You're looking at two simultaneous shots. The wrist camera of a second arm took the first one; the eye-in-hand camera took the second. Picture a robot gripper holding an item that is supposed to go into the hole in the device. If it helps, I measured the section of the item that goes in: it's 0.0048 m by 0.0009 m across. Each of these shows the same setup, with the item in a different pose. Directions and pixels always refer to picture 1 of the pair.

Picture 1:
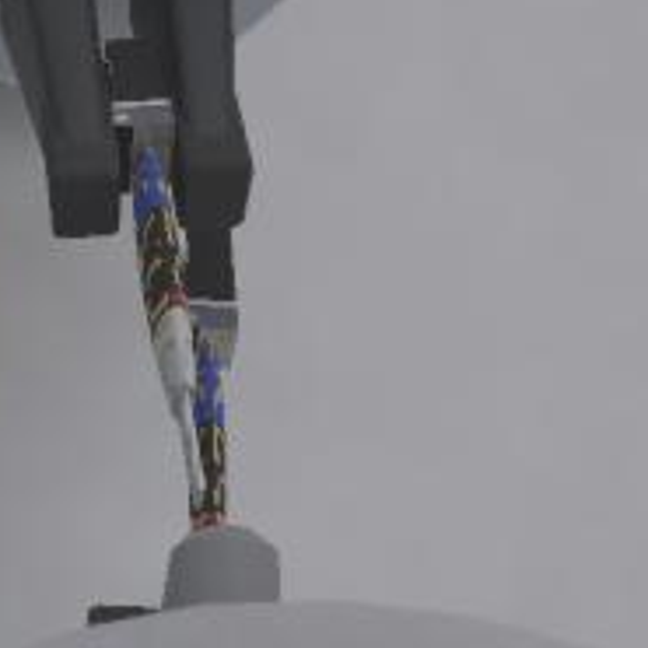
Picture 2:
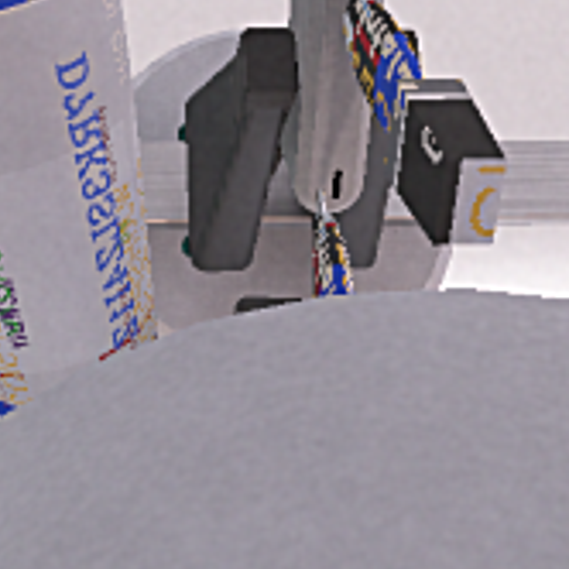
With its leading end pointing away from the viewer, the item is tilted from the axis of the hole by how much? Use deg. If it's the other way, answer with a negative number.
-6
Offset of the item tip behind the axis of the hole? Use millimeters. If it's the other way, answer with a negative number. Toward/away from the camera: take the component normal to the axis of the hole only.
-2
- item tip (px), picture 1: [199, 499]
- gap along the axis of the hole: 4 mm

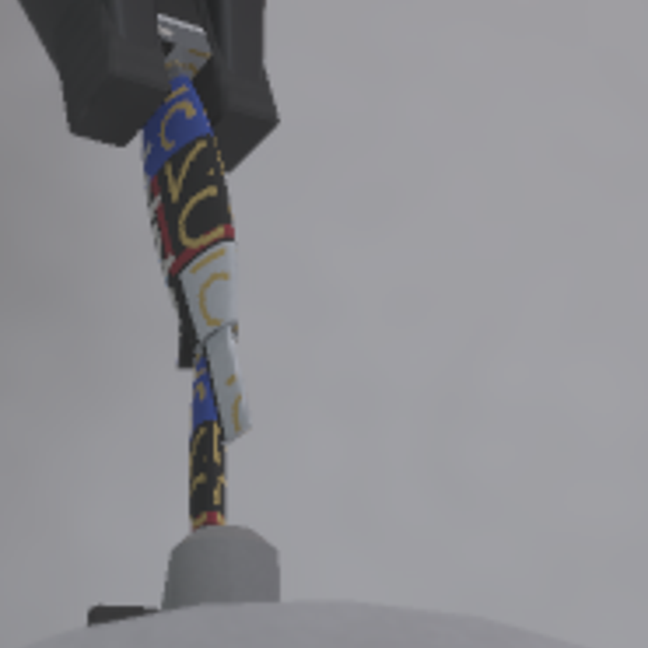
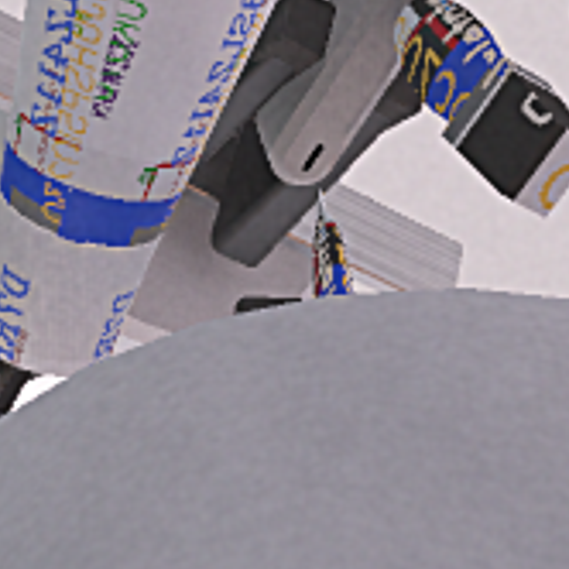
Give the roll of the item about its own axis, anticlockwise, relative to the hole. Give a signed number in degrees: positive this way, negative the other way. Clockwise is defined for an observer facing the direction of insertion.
30
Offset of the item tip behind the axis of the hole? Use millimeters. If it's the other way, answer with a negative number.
-3
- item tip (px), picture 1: [237, 435]
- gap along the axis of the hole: 10 mm

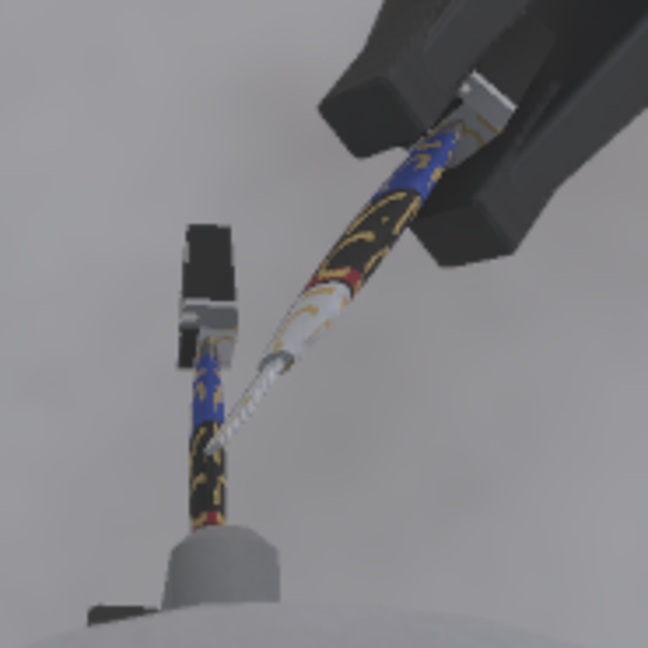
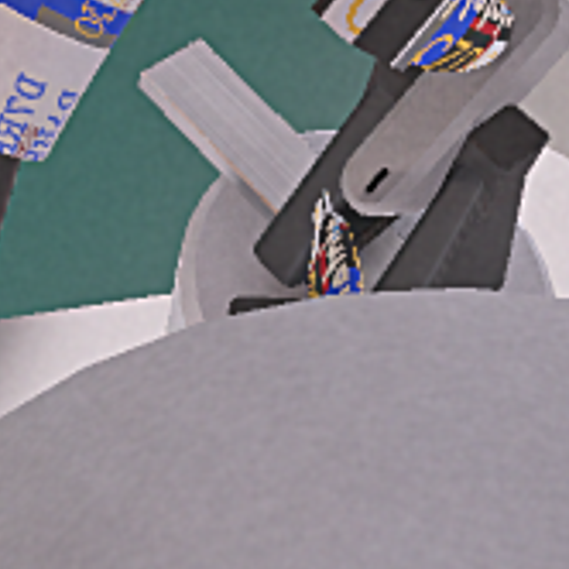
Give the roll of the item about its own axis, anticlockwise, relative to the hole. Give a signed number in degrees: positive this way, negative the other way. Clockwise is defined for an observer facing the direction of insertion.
20
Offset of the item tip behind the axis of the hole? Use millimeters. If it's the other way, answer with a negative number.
-7
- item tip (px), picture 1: [213, 448]
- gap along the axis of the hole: 7 mm
